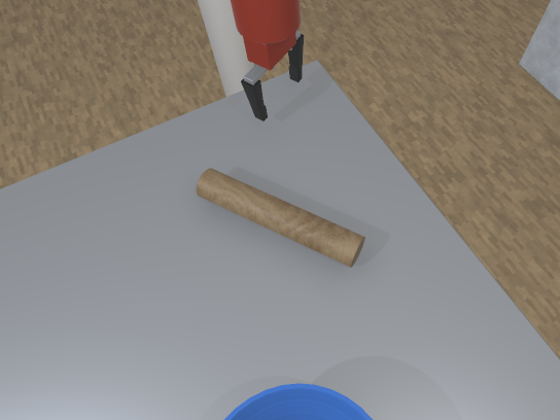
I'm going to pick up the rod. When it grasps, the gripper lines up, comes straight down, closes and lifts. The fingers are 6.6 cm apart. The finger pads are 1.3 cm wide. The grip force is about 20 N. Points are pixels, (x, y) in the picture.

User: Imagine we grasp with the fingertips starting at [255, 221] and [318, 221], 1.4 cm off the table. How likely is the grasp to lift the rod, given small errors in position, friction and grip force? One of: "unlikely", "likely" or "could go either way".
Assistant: unlikely
